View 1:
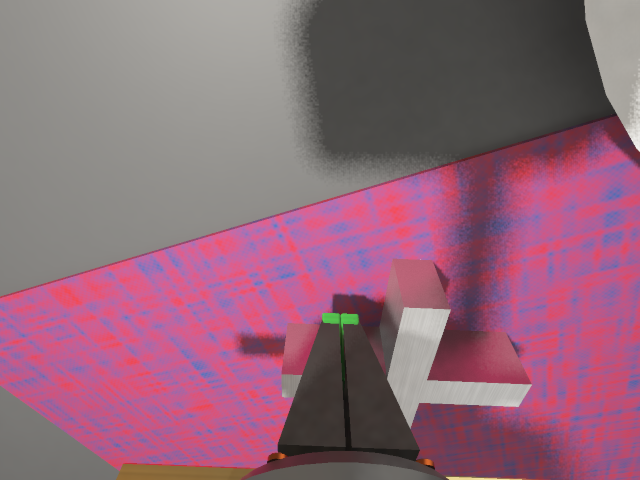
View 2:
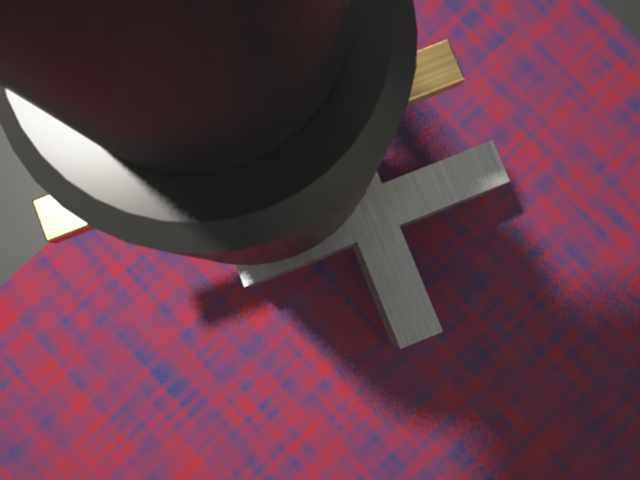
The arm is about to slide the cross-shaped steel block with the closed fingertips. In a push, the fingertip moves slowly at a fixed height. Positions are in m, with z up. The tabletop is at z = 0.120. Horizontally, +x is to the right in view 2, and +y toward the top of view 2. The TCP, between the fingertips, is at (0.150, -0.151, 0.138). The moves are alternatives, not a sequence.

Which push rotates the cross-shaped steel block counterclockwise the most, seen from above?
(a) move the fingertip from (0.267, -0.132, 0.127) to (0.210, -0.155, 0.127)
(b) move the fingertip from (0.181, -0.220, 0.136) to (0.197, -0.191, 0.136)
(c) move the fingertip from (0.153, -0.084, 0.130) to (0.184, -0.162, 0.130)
(b)

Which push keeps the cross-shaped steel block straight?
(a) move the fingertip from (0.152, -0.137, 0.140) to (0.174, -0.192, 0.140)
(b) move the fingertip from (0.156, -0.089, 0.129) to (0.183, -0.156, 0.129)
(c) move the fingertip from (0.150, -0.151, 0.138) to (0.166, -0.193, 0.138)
(b)
